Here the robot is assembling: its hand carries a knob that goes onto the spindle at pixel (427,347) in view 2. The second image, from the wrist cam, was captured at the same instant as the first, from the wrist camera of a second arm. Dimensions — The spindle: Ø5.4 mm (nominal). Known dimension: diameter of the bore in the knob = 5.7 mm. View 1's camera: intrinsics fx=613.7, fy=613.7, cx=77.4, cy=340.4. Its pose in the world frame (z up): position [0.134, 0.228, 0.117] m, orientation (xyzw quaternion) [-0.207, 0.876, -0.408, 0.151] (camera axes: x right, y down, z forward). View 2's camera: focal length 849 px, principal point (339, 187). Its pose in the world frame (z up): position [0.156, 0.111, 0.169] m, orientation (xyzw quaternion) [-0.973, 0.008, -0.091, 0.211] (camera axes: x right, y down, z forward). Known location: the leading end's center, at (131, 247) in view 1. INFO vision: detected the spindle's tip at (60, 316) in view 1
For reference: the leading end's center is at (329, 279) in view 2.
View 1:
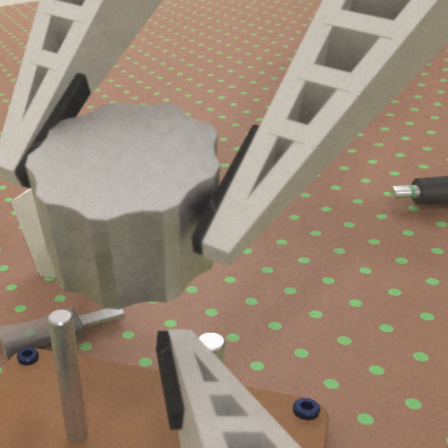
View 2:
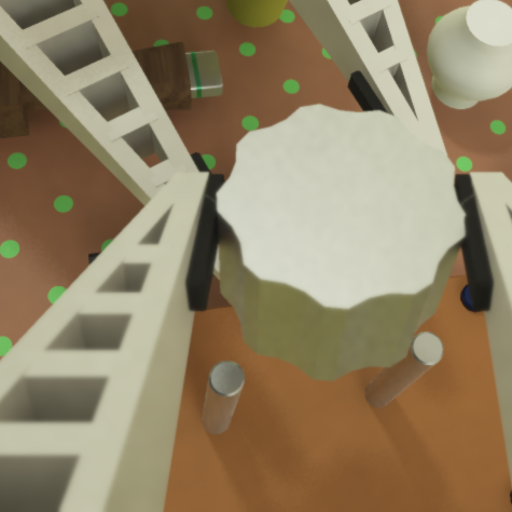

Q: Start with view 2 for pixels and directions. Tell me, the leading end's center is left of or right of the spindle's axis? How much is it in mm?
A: left, 19 mm

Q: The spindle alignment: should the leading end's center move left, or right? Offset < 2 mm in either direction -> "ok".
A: right

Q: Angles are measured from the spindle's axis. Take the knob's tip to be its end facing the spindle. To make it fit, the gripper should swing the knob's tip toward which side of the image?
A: Left

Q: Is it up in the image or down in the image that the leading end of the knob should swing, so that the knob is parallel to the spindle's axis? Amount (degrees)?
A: up, 12°

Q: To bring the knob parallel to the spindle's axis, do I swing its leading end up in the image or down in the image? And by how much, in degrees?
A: up, 12°

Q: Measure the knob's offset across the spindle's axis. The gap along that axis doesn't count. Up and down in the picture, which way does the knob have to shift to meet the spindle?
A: Down

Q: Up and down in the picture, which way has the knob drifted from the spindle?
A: Up

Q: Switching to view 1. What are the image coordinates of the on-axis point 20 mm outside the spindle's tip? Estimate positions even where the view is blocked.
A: (48, 231)

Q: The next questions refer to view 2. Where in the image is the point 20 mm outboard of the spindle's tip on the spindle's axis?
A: (467, 311)

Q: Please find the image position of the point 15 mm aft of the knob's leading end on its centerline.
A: (340, 214)

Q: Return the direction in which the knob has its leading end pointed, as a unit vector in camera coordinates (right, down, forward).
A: [-0.09, 0.60, 0.80]

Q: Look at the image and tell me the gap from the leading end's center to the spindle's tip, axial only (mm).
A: 23 mm

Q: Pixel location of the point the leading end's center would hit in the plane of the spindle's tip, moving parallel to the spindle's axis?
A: (306, 325)

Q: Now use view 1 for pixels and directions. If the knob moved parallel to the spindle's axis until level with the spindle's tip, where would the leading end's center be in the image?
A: (136, 349)

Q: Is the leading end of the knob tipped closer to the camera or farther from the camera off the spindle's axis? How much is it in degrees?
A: farther, 12°

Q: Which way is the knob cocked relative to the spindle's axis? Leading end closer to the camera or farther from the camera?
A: farther
